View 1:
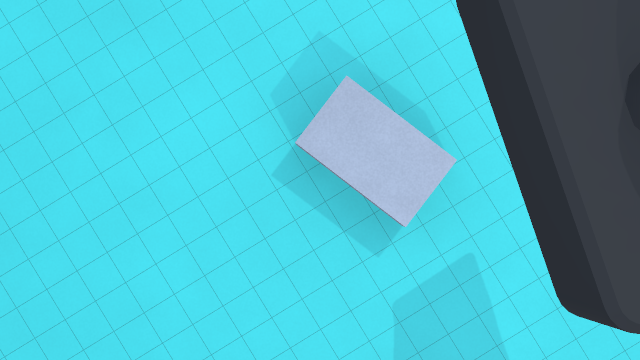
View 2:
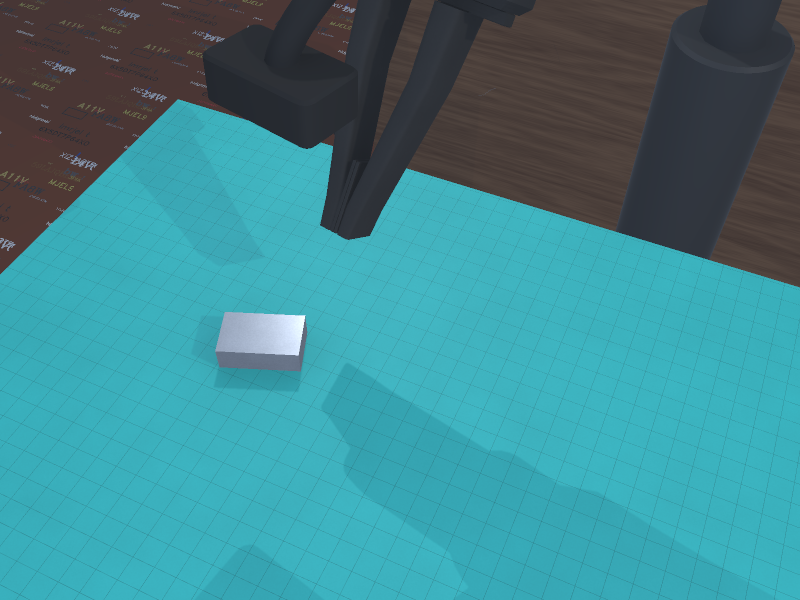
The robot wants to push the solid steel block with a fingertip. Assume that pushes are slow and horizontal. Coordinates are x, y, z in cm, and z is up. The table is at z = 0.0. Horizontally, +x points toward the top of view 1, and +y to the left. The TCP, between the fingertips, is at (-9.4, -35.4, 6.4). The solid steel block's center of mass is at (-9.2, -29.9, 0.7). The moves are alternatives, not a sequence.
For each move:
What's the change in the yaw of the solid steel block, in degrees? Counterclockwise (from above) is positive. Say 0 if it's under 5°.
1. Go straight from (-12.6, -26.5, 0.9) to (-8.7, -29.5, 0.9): -33
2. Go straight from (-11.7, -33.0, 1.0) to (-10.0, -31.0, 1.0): 0
